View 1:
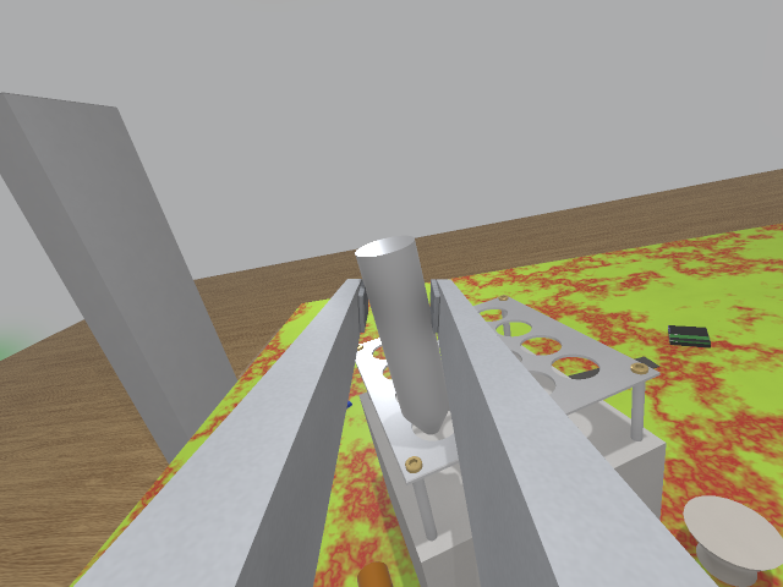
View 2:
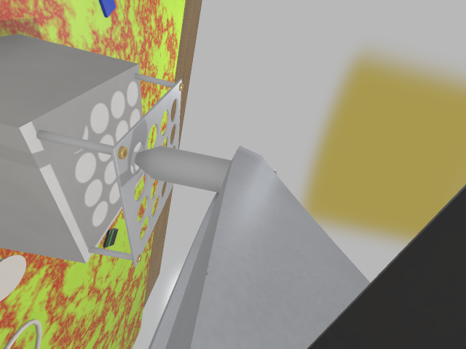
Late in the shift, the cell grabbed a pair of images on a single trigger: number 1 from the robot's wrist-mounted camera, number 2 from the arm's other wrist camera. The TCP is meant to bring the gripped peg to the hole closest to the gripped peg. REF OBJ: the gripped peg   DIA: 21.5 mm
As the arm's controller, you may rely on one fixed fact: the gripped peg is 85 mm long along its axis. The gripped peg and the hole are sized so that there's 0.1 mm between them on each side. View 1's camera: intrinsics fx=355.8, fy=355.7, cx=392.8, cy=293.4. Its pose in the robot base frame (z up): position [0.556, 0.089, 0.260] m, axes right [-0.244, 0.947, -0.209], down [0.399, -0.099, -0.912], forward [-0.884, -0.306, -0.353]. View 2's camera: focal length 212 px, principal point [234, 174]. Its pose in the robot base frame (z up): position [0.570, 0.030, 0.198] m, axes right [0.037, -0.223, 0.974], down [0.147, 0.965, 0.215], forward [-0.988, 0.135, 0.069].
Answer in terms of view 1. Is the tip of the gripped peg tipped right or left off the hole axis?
Right
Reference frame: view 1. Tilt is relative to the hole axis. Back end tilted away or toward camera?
toward
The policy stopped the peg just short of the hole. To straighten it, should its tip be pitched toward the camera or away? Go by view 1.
Its tip should be pitched toward the camera.
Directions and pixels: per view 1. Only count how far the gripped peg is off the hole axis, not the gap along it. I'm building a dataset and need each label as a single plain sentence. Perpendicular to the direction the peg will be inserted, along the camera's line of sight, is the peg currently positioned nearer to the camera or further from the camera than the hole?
It is positioned nearer to the camera.
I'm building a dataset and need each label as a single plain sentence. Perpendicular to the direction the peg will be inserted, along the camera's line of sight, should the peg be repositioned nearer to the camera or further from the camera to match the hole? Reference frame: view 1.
It should be repositioned further from the camera.
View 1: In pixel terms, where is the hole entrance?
[435, 422]
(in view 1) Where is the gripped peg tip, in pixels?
[431, 427]
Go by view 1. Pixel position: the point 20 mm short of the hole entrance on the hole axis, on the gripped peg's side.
[427, 386]
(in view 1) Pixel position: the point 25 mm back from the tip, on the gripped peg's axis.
[419, 382]
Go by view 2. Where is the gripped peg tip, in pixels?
[137, 158]
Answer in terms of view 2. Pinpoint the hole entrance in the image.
[138, 158]
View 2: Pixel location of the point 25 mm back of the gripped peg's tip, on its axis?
[177, 166]
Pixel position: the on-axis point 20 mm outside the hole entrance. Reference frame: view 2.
[169, 165]
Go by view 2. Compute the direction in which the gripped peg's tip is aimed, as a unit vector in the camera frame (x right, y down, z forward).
[-0.98, -0.20, -0.03]
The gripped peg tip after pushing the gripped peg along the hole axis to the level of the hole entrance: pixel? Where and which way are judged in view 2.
[135, 157]
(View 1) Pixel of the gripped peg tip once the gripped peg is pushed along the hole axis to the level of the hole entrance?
[432, 430]
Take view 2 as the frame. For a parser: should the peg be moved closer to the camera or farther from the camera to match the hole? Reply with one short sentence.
It should be moved farther from the camera.
